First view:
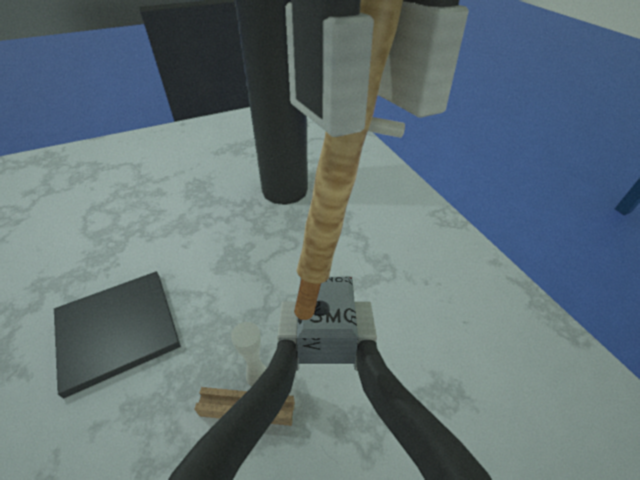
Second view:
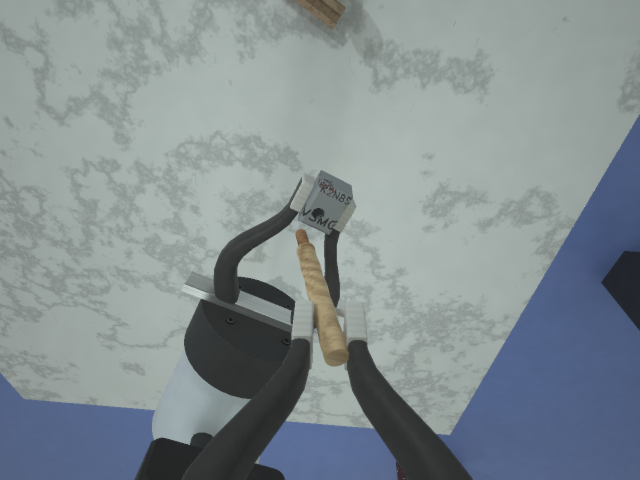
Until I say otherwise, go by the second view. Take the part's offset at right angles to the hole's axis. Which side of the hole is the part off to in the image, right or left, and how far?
Left, 7.7 mm

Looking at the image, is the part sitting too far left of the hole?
Yes

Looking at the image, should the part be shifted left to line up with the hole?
No

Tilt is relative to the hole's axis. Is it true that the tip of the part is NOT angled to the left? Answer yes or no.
no

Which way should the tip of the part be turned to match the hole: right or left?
Right

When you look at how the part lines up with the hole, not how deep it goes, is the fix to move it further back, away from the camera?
No

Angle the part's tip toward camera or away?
toward

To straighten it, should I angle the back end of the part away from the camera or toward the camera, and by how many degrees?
Away from the camera, 2 degrees

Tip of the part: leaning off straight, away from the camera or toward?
Away
